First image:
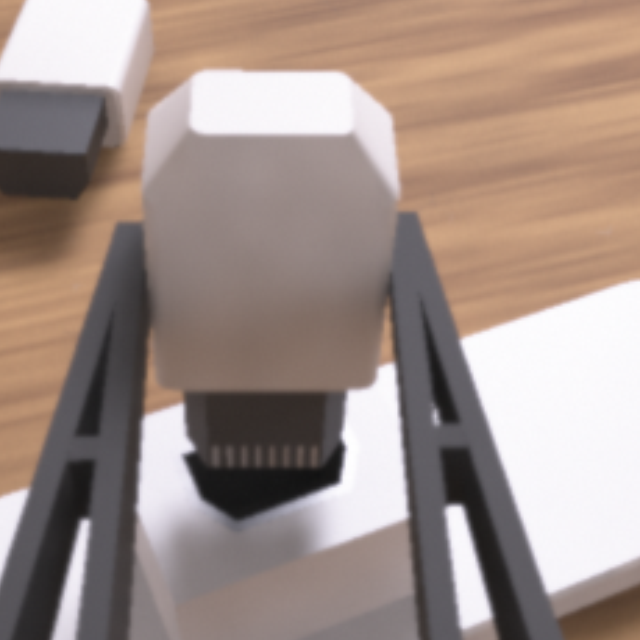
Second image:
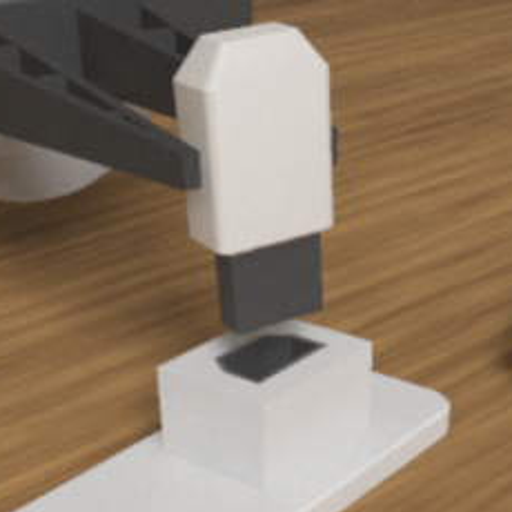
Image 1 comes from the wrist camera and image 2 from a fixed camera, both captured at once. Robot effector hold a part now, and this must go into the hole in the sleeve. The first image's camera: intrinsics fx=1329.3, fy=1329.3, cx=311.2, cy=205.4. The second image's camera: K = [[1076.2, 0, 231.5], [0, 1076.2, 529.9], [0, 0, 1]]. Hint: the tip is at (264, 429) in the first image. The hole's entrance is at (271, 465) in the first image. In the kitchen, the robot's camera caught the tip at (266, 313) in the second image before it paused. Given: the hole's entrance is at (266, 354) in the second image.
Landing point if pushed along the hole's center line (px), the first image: (266, 469)
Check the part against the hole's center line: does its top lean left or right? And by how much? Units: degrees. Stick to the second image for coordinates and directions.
Left, 2 deg
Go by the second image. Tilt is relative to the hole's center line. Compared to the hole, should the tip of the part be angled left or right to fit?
Left.
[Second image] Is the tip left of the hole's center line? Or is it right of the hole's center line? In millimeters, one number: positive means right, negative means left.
0
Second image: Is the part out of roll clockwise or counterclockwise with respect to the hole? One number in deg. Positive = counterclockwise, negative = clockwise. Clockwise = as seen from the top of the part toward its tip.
-22
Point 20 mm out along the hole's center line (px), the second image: (263, 250)
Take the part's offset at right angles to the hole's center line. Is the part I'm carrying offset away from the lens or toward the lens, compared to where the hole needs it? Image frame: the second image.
It's offset away from the lens.
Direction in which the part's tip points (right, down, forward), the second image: [0.08, 0.82, 0.57]
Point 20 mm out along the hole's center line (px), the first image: (266, 355)
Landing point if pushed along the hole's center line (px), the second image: (267, 353)
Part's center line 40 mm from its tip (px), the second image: (251, 83)
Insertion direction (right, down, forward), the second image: [0.04, 0.83, 0.56]
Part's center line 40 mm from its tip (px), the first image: (270, 165)
